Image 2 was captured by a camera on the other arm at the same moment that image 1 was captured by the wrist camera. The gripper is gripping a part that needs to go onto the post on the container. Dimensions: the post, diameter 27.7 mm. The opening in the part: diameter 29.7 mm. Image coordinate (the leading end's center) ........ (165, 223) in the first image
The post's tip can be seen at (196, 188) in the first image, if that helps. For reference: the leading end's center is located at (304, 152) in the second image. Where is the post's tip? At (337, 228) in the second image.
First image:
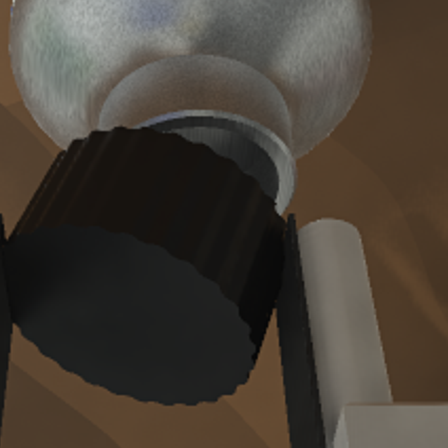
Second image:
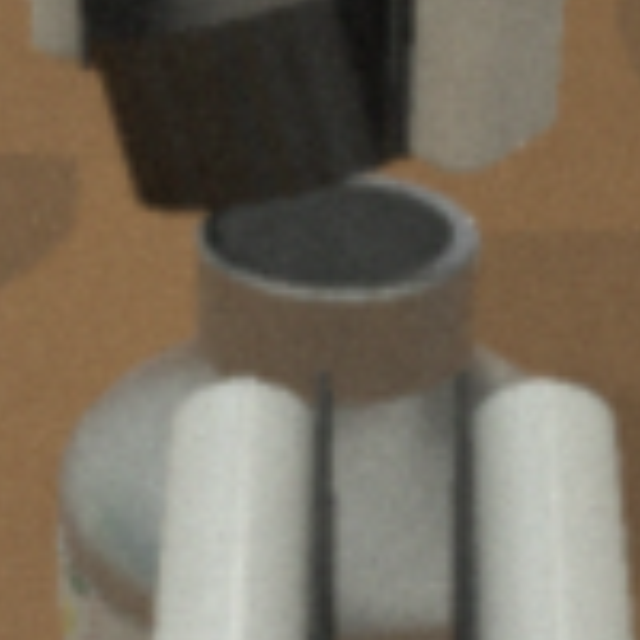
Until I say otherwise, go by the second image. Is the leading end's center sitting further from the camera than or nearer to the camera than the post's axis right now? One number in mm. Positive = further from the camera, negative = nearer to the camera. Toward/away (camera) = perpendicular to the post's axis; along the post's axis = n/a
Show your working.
The second image: leading end at (304, 152), post at (337, 228)
The first image: leading end at (165, 223), post at (196, 188)
Let g be the gap along the axis, d the offset away from the second image's camera, and s the offset to the right in the second image
s ≈ -3.5 mm
In the second image it looks 7.3 mm out along the axis: 0.9 g + 0.43 d = 7.3
In the first image it looks 4.6 mm out along the axis: 0.72 g - 0.6 d - 0.34 s = 4.6
Solving: g = 6.9 mm, d = 2.6 mm
Answer: +2.6
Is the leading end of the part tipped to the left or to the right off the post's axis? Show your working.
Leading end at (304, 152)
10 mm back along its center line: (276, 54)
If it were straight, that would be at (306, 55)
The difference has a component of 29.9 px to the left
At about 10.5 px/mm, that's 29.9 / 10.5 = 2.8 mm
Its back end leans asin(2.8 / 10) = 16° that way, so its leading end points to the right
Answer: right
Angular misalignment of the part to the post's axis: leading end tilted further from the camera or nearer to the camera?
nearer
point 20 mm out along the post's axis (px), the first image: (202, 304)
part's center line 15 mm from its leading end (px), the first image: (126, 310)
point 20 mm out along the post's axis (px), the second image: (343, 35)
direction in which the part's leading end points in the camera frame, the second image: [0.25, 0.92, 0.30]
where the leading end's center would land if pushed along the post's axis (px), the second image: (302, 216)
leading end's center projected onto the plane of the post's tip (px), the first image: (165, 186)
